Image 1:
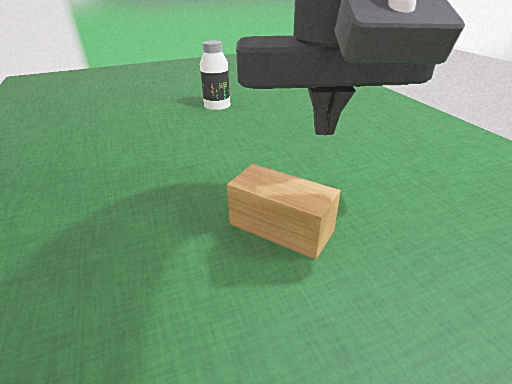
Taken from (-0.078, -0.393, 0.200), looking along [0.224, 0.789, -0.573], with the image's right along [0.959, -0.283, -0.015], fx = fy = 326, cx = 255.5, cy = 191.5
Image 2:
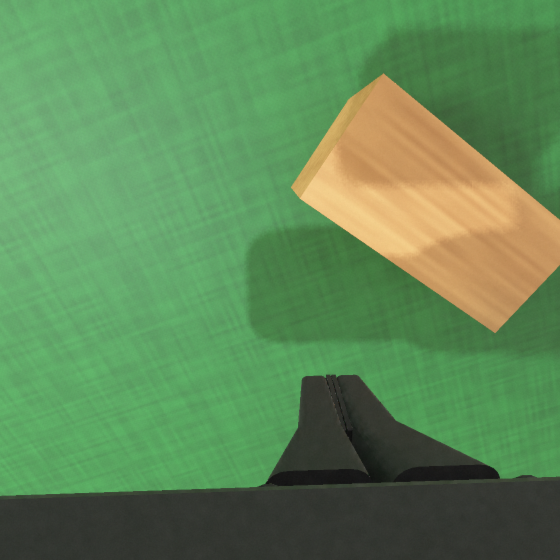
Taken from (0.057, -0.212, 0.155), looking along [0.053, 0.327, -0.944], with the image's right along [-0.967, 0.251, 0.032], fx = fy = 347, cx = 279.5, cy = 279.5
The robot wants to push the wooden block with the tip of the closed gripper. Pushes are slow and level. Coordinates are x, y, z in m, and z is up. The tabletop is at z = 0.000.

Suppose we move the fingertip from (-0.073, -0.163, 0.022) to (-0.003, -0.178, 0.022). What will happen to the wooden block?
It slides, and turns clockwise by about 25° (seen from above).
